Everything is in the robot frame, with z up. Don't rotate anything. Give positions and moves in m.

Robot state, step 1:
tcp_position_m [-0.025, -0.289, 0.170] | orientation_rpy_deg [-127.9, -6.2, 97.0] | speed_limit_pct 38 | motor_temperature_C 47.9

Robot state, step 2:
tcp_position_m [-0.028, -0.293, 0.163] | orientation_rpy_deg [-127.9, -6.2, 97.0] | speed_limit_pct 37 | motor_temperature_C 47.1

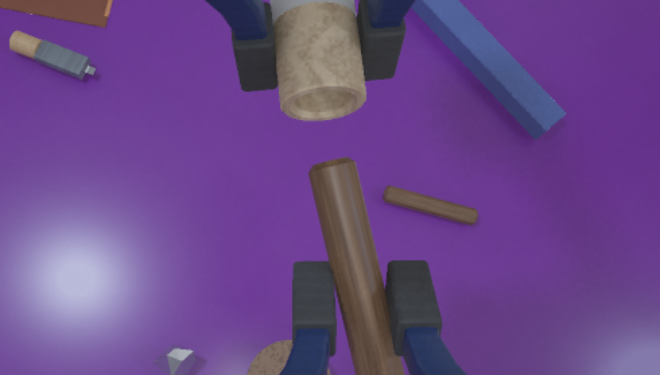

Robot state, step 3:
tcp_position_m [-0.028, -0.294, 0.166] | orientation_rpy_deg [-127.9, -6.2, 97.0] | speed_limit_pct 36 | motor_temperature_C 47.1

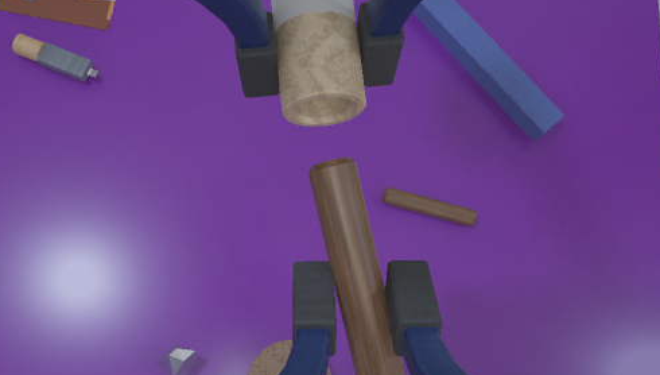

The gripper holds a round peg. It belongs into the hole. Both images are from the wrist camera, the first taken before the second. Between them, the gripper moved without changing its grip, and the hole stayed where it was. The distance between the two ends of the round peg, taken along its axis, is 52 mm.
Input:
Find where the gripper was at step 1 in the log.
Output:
[-0.025, -0.289, 0.170]
